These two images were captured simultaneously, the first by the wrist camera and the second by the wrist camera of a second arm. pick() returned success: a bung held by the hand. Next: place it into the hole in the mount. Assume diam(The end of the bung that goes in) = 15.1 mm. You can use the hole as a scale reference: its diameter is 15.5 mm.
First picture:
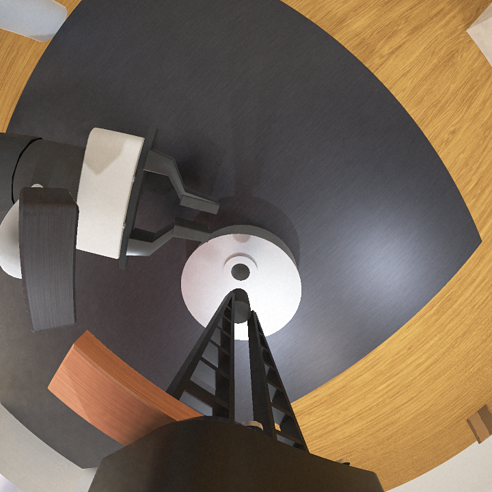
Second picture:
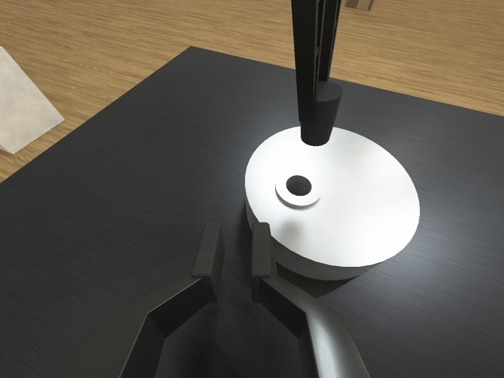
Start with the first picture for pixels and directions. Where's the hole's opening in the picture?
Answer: x=240, y=272

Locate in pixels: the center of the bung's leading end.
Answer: x=238, y=296

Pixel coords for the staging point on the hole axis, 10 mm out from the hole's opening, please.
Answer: x=239, y=277

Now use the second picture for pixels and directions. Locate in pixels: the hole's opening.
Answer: x=298, y=185

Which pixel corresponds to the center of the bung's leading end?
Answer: x=314, y=136

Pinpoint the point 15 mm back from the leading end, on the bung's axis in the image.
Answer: x=318, y=108

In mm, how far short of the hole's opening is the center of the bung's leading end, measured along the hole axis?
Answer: 35.1 mm

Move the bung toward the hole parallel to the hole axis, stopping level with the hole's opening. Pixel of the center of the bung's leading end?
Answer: x=301, y=181

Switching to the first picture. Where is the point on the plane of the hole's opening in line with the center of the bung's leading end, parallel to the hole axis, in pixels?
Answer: x=243, y=275

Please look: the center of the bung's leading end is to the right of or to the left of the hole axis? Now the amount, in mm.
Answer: 2.7 mm right

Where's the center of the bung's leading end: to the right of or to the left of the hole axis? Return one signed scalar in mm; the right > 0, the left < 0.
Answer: 2.7

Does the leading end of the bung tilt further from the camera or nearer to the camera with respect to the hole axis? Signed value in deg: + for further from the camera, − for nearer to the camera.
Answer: 6

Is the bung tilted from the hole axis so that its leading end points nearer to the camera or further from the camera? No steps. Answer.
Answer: further

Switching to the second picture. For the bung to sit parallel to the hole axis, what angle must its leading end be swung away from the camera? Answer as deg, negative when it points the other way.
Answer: 1
